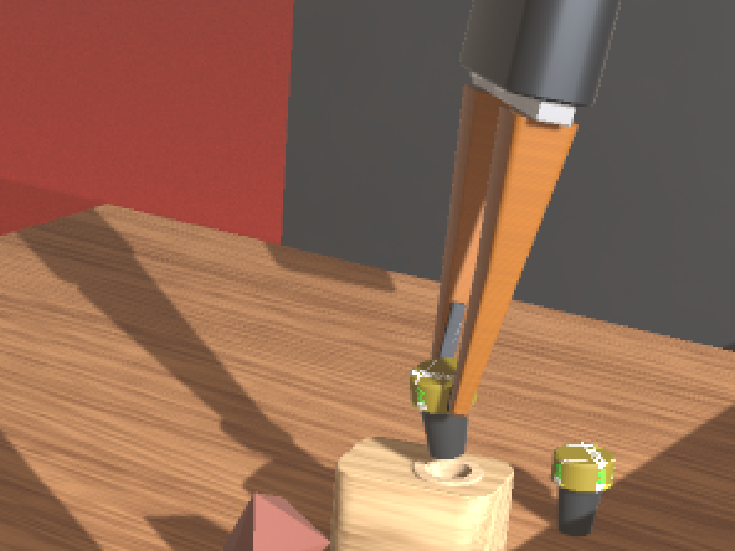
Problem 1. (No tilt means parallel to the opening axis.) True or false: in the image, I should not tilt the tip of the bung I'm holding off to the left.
False
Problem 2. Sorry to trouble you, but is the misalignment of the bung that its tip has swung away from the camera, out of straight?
Yes
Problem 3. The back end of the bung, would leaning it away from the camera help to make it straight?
Yes
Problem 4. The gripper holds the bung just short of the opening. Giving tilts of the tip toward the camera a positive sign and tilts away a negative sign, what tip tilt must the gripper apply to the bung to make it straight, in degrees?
+6°
